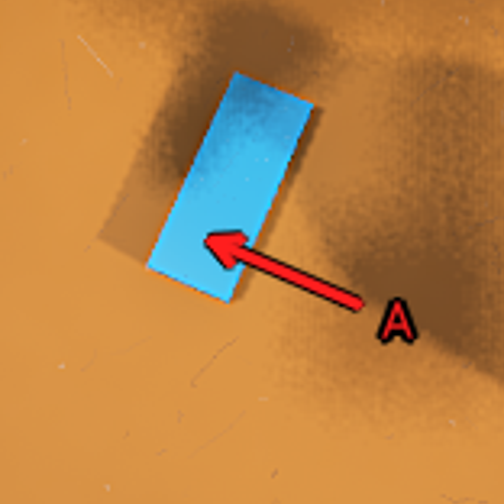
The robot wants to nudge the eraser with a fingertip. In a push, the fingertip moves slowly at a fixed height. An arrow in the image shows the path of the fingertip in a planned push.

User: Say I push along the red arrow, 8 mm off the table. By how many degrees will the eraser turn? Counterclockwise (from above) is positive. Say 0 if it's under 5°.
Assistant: -32

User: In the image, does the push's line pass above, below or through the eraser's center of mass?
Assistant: Below it

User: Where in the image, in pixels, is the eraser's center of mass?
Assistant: (231, 188)

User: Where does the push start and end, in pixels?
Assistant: From (357, 304) to (211, 240)
